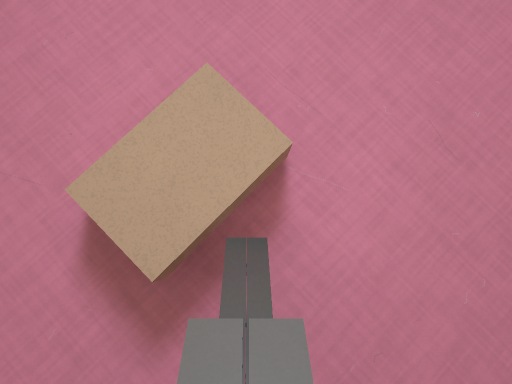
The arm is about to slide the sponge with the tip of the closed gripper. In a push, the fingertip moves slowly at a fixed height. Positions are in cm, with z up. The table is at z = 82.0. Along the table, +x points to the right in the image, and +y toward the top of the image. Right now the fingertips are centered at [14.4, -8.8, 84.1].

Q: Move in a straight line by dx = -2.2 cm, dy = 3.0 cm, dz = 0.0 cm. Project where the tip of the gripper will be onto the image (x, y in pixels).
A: [205, 195]

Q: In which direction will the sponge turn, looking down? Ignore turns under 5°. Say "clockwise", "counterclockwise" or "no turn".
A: no turn
